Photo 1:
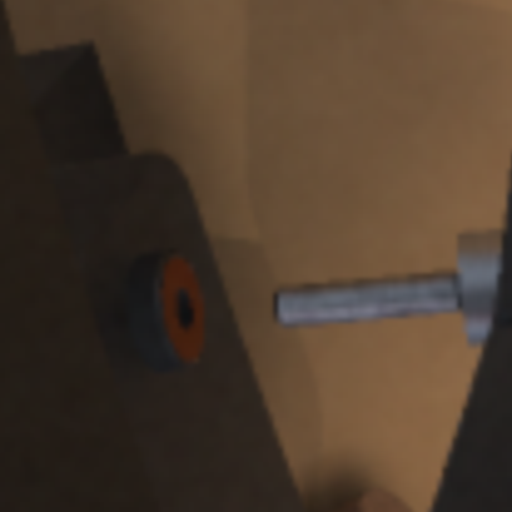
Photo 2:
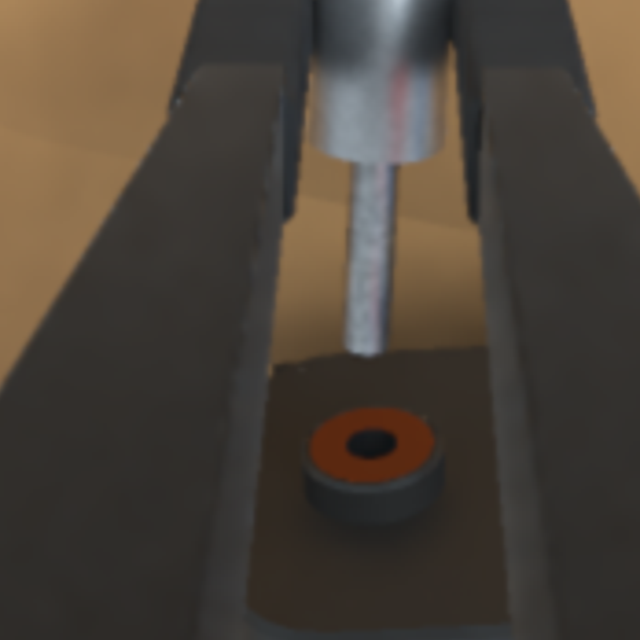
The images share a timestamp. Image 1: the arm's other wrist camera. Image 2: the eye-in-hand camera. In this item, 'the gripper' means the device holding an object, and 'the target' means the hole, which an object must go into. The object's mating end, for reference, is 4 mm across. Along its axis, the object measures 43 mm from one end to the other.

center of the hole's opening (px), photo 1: x=183, y=309
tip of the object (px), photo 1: x=276, y=307
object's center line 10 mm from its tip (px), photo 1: x=379, y=298
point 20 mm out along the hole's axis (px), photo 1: x=377, y=283
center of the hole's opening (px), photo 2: x=371, y=444
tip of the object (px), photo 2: x=365, y=349
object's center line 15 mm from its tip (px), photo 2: x=374, y=174
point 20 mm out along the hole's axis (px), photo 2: x=357, y=229
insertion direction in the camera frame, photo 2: [0.06, 0.96, 0.29]
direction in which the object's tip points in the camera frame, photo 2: [-0.05, 0.98, 0.19]
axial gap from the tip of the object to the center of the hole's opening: 10.2 mm
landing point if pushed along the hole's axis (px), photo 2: x=372, y=457
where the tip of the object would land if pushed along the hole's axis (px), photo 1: x=179, y=319
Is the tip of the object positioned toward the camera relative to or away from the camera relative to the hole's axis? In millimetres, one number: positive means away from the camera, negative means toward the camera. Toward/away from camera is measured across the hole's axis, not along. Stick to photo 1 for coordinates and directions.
-1.6
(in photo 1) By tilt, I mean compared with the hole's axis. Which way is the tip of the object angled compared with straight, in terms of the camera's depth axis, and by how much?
Toward the camera, 8°
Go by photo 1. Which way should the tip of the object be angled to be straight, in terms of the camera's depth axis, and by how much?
Away from the camera, 8°
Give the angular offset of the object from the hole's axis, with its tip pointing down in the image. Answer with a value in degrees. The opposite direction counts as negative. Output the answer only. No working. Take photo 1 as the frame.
-3
